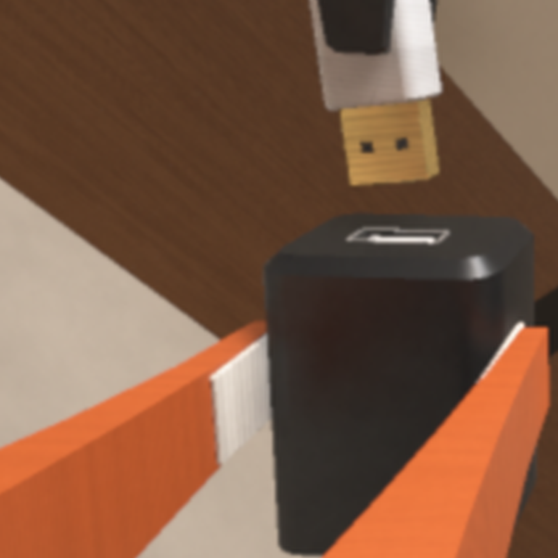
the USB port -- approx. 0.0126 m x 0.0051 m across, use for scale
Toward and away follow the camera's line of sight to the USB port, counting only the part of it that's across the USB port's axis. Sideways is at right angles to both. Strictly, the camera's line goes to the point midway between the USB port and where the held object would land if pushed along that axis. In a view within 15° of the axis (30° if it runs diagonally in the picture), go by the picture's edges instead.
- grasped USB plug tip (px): x=395, y=180
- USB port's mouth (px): x=399, y=235
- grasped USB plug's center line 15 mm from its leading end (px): x=382, y=82
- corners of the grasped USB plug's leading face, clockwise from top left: x=350, y=186, x=363, y=181, x=440, y=173, x=429, y=179
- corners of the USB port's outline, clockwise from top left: x=349, y=239, x=364, y=230, x=447, y=232, x=435, y=241
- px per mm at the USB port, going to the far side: 1.9
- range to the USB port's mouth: 15.6 cm

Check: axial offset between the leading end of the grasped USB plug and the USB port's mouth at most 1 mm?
no
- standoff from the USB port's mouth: 7.5 mm
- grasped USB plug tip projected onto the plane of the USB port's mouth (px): x=397, y=227

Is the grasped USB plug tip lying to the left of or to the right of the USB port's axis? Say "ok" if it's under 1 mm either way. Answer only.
ok

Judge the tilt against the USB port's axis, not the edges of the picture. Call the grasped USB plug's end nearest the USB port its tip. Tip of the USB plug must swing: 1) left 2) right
1

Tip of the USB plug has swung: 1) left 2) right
2

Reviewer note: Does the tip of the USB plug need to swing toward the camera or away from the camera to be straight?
The tip needs to swing 5° away from the camera.

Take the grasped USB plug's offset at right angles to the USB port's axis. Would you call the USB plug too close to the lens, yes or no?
No

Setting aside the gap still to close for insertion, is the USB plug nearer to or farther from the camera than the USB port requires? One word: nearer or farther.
farther
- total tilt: 7 degrees
